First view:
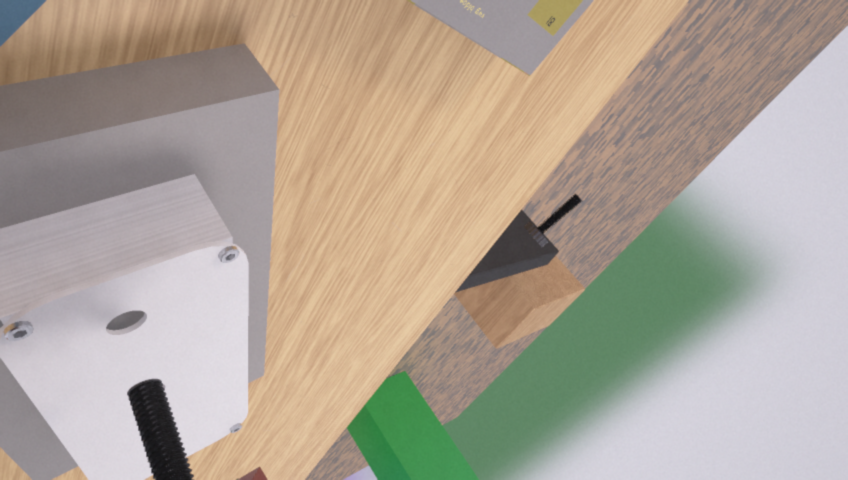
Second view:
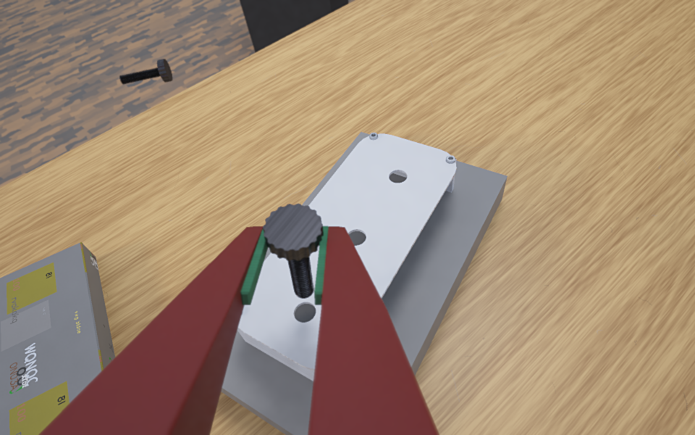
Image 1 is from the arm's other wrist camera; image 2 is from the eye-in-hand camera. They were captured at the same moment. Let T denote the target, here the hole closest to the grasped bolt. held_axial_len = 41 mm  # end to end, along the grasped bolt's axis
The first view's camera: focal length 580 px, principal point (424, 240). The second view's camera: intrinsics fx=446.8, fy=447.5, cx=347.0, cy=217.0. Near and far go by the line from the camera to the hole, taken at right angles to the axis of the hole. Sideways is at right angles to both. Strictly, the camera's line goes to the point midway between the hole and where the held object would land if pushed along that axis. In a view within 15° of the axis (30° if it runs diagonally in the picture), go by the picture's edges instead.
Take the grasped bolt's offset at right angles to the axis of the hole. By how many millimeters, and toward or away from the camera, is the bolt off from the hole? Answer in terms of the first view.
2.0 mm away from the camera.

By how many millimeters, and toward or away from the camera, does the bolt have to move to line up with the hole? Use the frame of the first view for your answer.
2.0 mm toward the camera.

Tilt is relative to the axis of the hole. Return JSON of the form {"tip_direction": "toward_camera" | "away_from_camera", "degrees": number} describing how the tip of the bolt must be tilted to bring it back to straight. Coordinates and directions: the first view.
{"tip_direction": "away_from_camera", "degrees": 2.6}

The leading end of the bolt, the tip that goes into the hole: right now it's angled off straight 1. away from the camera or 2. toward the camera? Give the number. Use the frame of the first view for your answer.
2

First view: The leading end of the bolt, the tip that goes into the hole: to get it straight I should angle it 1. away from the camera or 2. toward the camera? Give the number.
1

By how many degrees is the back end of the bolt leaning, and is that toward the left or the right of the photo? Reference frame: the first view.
5.2°, toward the left.

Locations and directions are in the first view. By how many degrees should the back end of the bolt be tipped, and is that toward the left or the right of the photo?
5.2°, toward the right.

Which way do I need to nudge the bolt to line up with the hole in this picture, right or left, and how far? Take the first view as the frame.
Right, 2.2 mm

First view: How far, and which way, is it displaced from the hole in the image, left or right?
2.2 mm left
